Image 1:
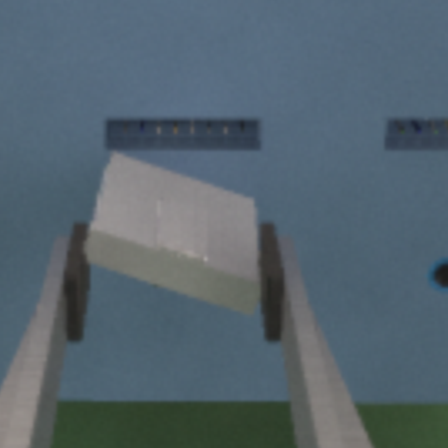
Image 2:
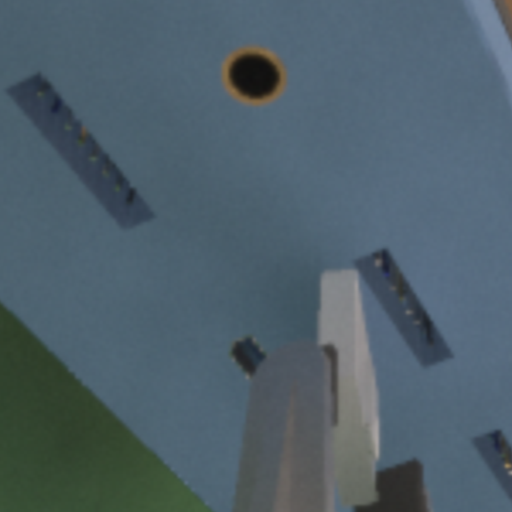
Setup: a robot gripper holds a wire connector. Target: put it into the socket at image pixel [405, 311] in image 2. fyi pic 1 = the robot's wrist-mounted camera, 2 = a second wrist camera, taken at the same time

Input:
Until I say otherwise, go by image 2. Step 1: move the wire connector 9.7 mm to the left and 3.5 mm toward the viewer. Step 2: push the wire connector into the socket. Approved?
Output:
No. That move goes the wrong way. Turn the wire connector 20 degrees anticlockwise, as seen from its tail end. Shift the wire connector 9.7 mm to the right and 3.5 mm toward the viewer. Then guide it straight in.
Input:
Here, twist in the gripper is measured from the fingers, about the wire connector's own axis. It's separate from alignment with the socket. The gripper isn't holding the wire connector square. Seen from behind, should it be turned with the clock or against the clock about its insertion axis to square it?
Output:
It should be turned against the clock.
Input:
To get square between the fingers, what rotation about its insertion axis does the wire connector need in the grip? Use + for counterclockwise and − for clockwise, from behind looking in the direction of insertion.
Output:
20°
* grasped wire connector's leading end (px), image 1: (178, 187)
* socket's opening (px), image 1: (183, 134)
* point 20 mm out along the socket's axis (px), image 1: (184, 191)
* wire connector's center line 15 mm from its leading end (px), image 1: (175, 233)
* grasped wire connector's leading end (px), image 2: (349, 331)
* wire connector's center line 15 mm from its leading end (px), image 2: (348, 393)
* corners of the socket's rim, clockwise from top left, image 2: (352, 261), (386, 247), (454, 357), (423, 368)
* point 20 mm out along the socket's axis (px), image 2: (411, 397)
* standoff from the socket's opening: 0.8 mm
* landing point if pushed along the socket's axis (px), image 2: (349, 328)
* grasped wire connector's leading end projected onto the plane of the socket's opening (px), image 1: (178, 185)
